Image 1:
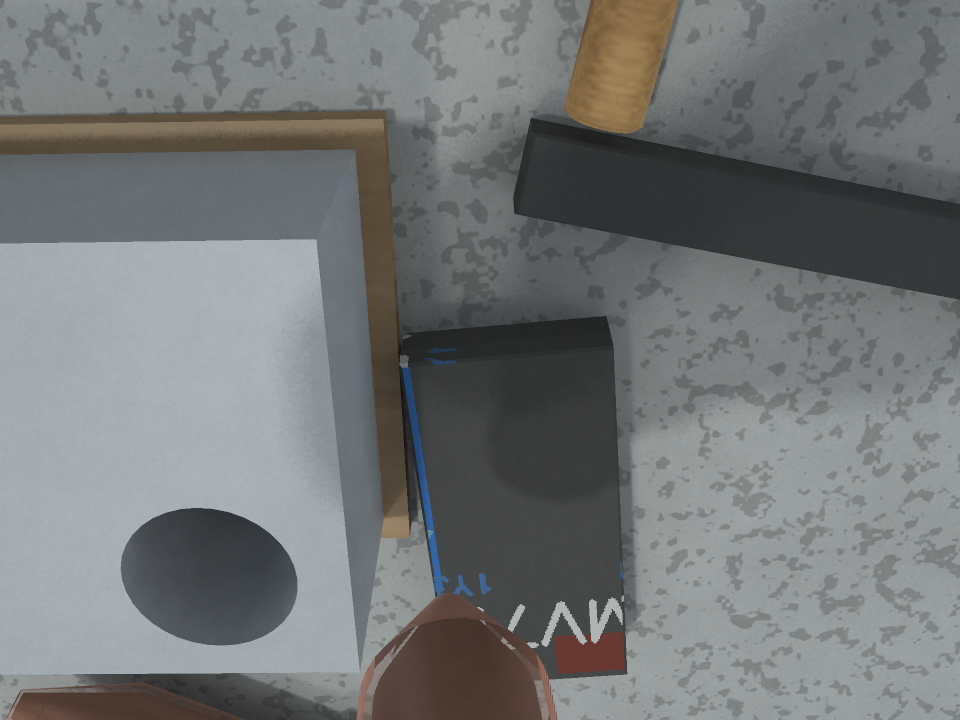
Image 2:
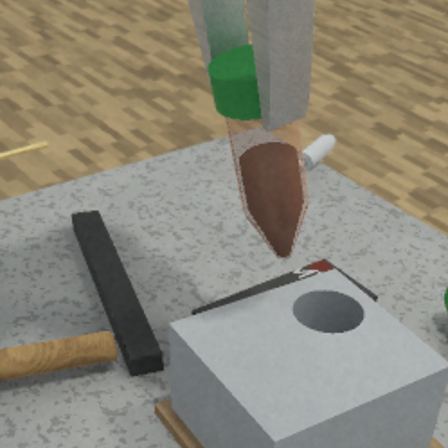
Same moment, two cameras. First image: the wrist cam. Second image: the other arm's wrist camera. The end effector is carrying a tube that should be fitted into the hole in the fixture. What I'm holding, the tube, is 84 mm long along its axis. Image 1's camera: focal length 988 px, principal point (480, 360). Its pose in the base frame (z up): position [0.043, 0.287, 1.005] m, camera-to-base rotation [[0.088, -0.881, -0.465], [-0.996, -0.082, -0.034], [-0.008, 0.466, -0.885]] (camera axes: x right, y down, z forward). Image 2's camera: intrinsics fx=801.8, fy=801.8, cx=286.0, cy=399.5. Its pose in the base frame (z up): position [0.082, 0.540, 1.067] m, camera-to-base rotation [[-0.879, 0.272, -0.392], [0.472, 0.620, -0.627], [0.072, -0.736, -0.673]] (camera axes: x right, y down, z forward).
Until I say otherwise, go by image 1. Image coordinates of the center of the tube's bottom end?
(448, 611)
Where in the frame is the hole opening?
(209, 579)
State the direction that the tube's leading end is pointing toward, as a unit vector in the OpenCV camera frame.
[-0.07, -0.29, 0.96]
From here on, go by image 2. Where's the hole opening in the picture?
(328, 311)
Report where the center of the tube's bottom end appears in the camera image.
(284, 254)
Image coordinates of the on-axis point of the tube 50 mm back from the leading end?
(266, 148)
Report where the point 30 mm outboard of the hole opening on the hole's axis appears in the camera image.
(337, 246)
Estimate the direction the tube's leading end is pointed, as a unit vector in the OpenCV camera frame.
[0.13, 0.70, 0.70]
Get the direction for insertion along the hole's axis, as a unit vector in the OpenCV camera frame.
[-0.07, 0.74, 0.67]
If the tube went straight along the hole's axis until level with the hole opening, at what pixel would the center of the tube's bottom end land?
(283, 259)
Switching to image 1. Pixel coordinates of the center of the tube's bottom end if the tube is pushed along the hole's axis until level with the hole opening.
(449, 600)
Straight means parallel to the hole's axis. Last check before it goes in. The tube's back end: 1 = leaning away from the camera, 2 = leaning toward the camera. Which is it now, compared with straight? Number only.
2
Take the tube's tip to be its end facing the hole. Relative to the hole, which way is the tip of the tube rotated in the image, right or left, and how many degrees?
Left, 1.7 degrees
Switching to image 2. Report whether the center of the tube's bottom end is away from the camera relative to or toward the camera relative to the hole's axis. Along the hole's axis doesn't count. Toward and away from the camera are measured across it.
Away
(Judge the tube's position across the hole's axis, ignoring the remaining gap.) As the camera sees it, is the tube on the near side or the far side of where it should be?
the far side
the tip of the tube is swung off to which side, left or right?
right
